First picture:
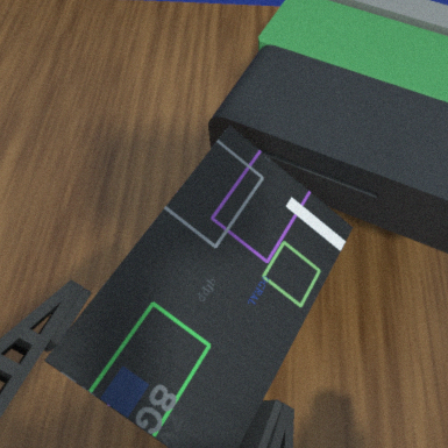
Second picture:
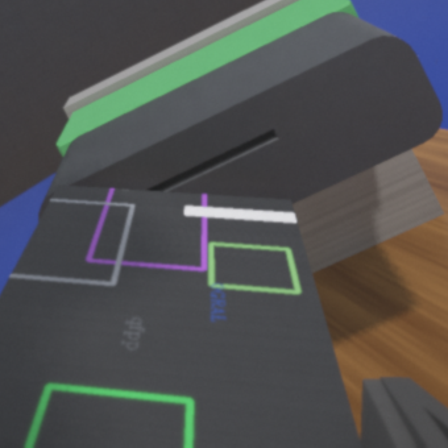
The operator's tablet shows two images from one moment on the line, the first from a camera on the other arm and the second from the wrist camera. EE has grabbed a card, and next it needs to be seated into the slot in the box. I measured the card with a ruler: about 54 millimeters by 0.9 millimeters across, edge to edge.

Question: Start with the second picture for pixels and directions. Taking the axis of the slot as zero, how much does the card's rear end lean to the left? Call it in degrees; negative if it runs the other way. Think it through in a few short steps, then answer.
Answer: Leading end at (172, 193)
50 mm back along its center line: (153, 346)
If it were straight, that would be at (172, 338)
The difference has a component of 19.3 px to the left
At about 6.62 px/mm, that's 19.3 / 6.62 = 2.9 mm
Its rear end leans asin(2.9 / 50) = 3° that way, so its leading end points to the right
Answer: 3
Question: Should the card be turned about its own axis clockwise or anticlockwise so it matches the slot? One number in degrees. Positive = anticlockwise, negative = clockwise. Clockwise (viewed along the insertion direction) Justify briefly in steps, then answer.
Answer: Across its leading end, its midline runs from (64, 186) to (284, 200)
Matched to the slot, that would run from (76, 235) to (272, 149)
So it's rolled about 28° clockwise
Answer: 28
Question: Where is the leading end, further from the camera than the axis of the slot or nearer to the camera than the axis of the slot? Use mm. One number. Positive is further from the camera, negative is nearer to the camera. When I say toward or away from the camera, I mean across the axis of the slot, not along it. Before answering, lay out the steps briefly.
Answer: The second picture: leading end at (172, 193), slot at (171, 183)
The first picture: leading end at (292, 177), slot at (298, 165)
Let g be the gap along the axis, d the offset away from the second picture's camera, and s the offset to the right in the second picture
s ≈ 0.0 mm
In the second picture it looks 2.3 mm out along the axis: 0.4 g + 0.92 d = 2.3
In the first picture it looks 4.5 mm out along the axis: 0.82 g + 0.56 d + 0.14 s = 4.5
Solving: g = 5.4 mm, d = 0.2 mm
Answer: 0.2
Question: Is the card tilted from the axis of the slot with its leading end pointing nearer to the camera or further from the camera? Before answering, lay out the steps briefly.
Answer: If it were straight, the card would be seen about 24° from end-on
It's seen about 26° from end-on
Its rear end leans 26 - 24 = 2° further from the camera, so its leading end points nearer to the camera
Answer: nearer
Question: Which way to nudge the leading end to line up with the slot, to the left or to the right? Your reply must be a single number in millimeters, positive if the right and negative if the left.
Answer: 0.0
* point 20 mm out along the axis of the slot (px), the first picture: (274, 211)
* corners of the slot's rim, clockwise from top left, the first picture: (227, 136), (376, 193), (375, 196), (227, 140)
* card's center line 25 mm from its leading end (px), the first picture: (255, 235)
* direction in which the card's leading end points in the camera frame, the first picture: [0.47, -0.70, 0.54]
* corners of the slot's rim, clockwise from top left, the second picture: (71, 226), (272, 131), (275, 138), (75, 233)
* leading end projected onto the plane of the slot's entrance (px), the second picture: (171, 183)
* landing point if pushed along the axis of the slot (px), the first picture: (298, 165)
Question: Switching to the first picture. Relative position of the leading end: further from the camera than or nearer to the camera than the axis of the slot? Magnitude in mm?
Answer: further, 0.1 mm
